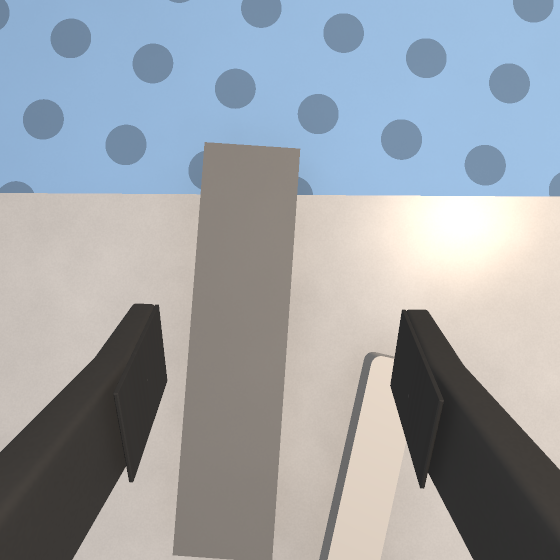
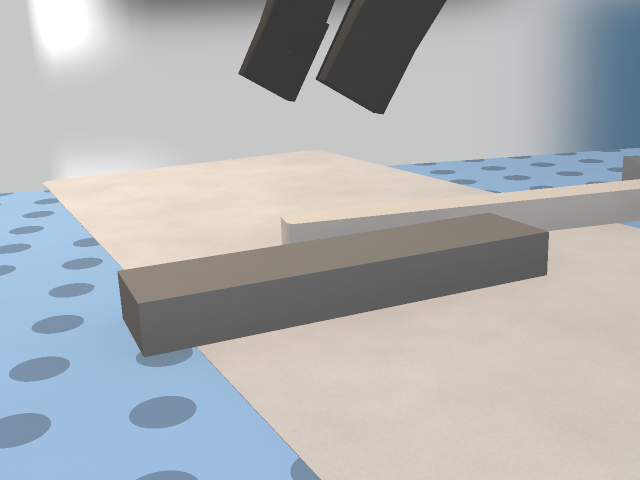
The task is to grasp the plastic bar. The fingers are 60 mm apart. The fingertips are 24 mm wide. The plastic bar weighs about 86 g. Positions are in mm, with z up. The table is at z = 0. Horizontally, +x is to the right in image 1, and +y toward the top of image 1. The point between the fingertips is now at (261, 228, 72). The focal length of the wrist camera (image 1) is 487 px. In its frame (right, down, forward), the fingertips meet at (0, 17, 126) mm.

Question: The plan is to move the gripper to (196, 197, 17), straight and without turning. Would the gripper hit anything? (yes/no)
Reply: yes

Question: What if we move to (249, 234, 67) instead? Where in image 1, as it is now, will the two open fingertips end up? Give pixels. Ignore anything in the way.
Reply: (124, 318) and (345, 323)

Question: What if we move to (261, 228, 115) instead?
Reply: (103, 365) and (454, 372)

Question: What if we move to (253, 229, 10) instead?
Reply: (180, 325) and (336, 328)

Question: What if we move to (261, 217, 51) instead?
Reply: (179, 373) and (379, 377)

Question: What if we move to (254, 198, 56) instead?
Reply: (151, 443) and (359, 448)
